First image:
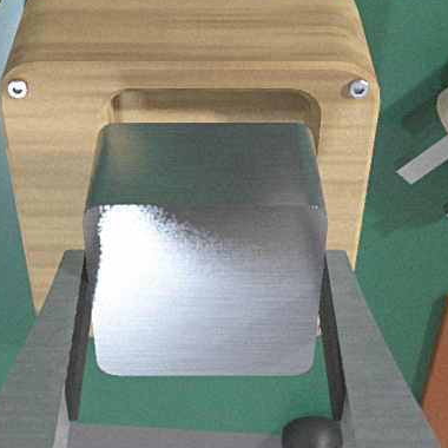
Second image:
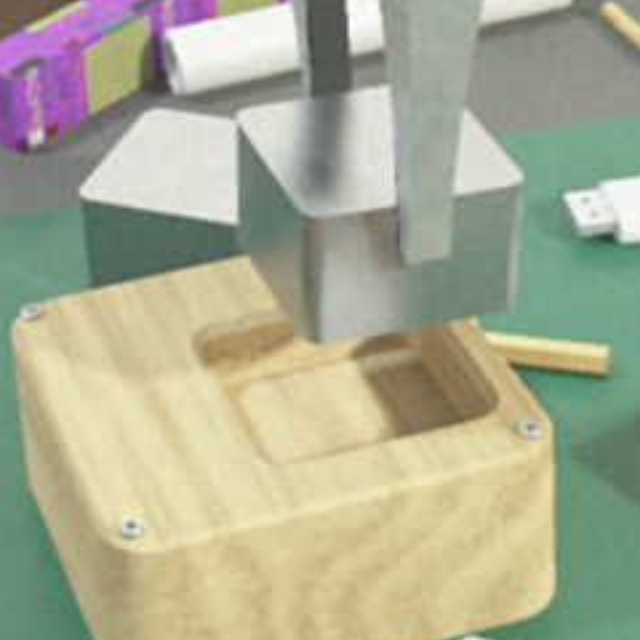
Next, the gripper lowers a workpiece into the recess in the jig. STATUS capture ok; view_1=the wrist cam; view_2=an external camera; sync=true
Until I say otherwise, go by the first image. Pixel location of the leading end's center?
(205, 209)
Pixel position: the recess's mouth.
(209, 178)
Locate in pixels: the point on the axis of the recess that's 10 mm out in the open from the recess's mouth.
(209, 206)
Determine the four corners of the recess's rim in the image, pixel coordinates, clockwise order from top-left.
(104, 96), (314, 96), (299, 249), (118, 249)
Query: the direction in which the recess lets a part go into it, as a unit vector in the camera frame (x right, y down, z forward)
[0.00, -0.65, 0.76]
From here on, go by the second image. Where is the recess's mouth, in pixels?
(341, 369)
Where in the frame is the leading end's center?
(373, 268)
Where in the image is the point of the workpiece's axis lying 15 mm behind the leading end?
(374, 200)
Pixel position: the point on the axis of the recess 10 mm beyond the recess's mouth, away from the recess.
(338, 325)
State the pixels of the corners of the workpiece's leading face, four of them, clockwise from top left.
(231, 231), (435, 196), (524, 308), (305, 348)
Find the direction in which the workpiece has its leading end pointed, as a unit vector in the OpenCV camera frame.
[0.03, 0.91, 0.41]
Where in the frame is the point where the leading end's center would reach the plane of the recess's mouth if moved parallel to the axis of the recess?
(377, 357)
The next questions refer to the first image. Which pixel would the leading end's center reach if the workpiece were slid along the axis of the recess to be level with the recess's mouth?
(205, 151)
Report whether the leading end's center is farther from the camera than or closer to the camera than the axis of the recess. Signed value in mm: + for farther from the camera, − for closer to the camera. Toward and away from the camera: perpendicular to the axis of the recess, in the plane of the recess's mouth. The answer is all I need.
-7.9
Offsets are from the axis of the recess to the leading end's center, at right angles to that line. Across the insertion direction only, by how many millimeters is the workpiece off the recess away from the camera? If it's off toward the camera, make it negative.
-7.9 mm
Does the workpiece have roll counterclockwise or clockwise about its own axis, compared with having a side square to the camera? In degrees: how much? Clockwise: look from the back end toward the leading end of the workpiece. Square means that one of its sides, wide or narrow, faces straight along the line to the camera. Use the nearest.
0°
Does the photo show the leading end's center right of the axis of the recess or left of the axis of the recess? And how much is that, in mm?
0.9 mm left
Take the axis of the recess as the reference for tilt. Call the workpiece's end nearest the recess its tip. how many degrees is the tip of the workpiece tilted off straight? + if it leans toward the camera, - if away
-3°
